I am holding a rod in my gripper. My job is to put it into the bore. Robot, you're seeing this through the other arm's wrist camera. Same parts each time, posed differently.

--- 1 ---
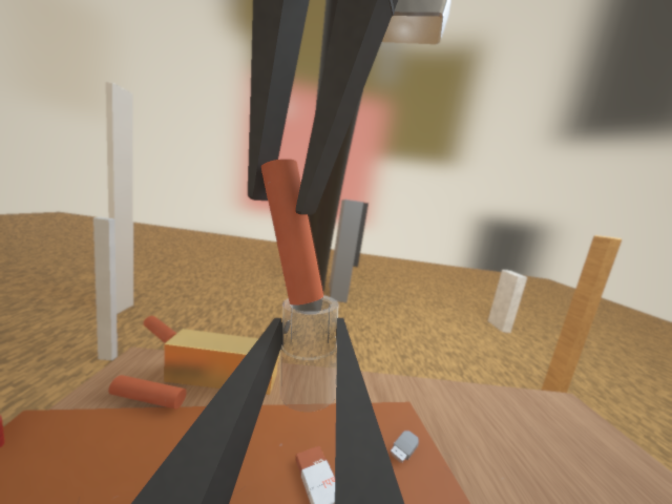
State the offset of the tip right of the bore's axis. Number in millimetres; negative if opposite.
-3
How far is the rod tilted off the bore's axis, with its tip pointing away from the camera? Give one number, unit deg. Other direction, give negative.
-6
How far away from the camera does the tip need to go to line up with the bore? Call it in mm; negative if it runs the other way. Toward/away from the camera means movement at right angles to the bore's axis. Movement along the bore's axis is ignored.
+5

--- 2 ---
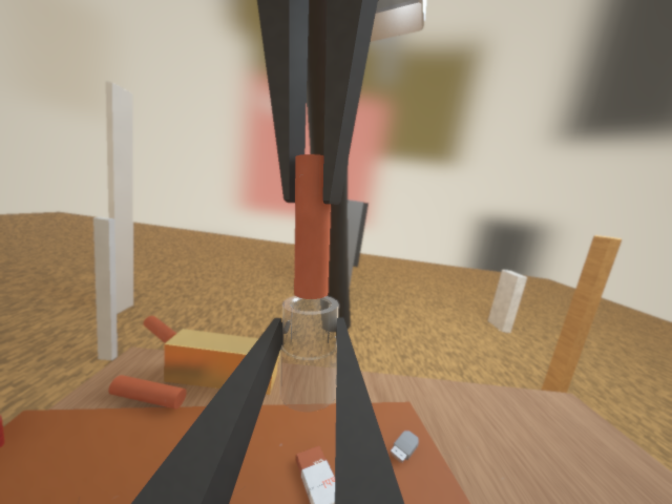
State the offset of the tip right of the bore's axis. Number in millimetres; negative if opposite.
0
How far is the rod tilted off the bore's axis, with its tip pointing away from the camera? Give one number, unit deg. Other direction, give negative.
0
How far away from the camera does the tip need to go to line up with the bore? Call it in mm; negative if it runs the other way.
0

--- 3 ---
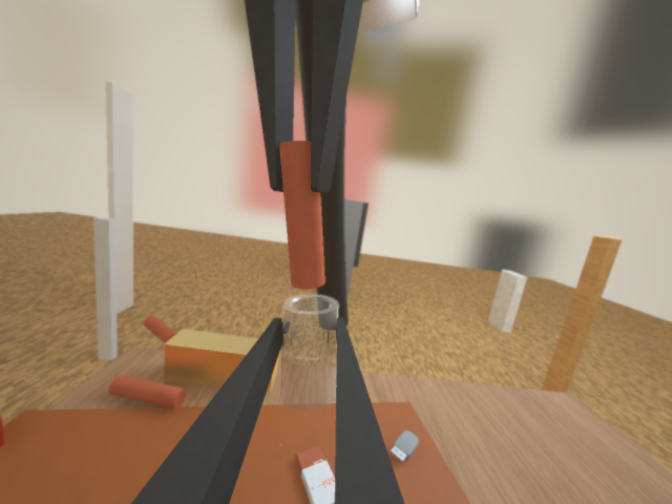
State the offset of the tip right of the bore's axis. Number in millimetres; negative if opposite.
-2
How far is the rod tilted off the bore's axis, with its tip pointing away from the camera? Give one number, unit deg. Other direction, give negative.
+4
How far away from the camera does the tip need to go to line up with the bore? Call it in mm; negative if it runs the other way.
-1

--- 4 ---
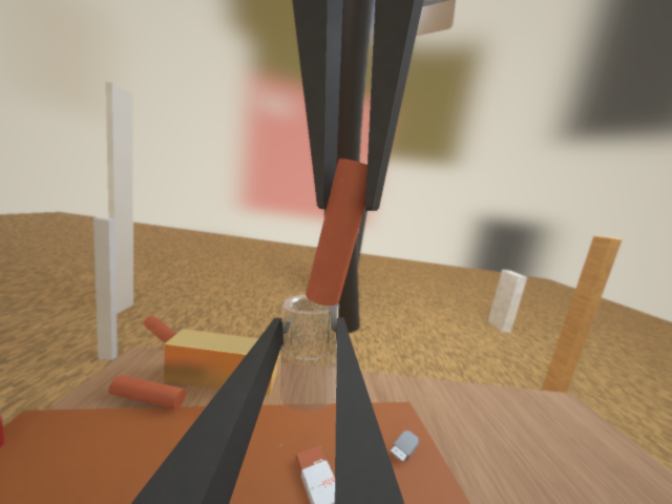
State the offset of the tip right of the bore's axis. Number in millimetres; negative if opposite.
+7
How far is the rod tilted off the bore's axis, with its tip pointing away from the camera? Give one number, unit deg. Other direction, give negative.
+4
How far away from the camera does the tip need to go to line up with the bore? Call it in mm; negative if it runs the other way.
+3

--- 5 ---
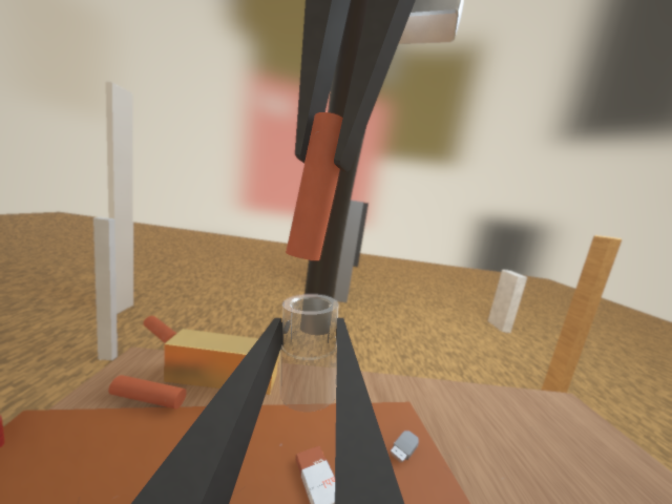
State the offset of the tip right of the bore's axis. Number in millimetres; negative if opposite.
-5
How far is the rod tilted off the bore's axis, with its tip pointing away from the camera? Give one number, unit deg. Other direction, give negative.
-2
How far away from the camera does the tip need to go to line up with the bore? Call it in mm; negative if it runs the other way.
-1

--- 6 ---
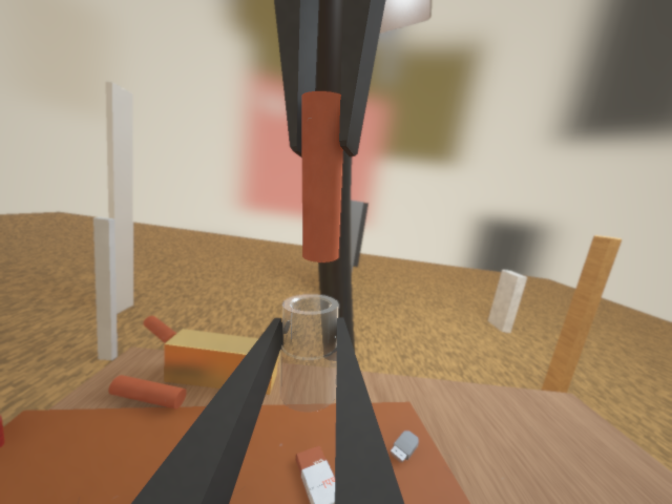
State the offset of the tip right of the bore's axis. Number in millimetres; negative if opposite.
+5
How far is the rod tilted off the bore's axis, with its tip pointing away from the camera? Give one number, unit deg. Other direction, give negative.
+9
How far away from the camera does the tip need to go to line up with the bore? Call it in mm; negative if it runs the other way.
+8

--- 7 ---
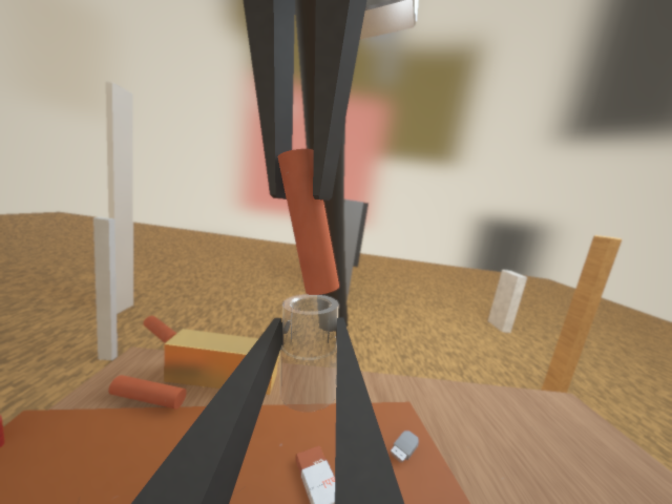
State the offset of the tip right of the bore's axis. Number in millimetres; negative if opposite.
+7
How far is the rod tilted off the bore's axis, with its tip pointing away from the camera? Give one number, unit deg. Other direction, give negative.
-2
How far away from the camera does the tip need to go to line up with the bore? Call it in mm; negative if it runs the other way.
+2
